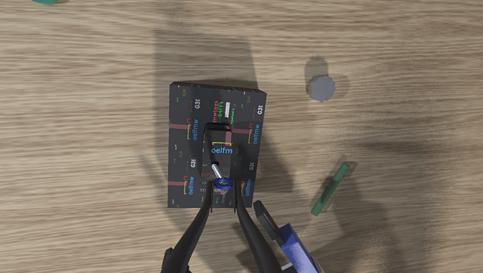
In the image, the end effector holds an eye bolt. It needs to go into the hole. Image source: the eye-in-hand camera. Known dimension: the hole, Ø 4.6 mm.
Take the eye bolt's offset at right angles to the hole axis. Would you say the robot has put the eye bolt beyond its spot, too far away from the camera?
Yes
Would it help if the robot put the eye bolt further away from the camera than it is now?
No
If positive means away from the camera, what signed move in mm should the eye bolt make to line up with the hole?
-1.6 mm
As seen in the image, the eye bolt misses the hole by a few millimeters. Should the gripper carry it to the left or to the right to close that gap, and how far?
To the right, 1.9 mm
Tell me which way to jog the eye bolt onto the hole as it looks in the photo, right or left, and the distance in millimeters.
Right, 1.9 millimeters
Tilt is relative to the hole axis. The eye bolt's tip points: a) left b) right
a
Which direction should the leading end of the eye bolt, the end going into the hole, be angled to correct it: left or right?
right
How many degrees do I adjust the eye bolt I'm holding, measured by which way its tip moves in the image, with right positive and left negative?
10.1°
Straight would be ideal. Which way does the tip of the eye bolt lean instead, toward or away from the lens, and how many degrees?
Toward the lens, 2.7°
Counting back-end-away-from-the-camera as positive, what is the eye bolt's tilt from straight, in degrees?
2.7 degrees
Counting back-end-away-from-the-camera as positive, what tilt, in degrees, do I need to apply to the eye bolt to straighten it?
-2.7 degrees
